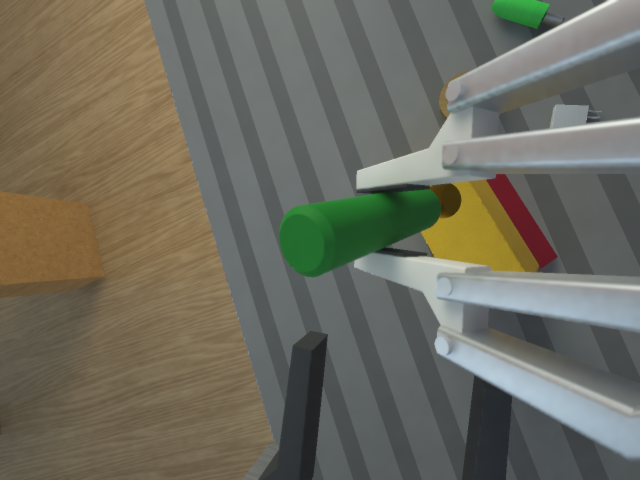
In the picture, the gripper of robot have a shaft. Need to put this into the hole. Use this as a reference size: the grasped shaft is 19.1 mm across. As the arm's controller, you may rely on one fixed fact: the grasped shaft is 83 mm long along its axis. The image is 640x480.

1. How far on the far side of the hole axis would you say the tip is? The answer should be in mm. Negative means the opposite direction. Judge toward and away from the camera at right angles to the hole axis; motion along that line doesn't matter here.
-0.6
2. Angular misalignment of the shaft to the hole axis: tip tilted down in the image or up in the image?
Up
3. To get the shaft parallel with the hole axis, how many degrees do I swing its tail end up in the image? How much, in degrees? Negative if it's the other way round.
2
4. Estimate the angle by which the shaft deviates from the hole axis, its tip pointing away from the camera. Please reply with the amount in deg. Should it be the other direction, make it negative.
-1
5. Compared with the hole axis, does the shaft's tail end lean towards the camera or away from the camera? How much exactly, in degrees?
Away, 1 degree
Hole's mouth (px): [442, 200]
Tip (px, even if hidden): [420, 208]
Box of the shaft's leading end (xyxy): [405, 191, 437, 224]
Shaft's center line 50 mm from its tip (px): [364, 224]
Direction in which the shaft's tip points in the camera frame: [0.61, -0.18, 0.78]
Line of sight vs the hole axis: 17 degrees
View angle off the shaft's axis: 22 degrees
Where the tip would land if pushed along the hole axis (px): [443, 203]
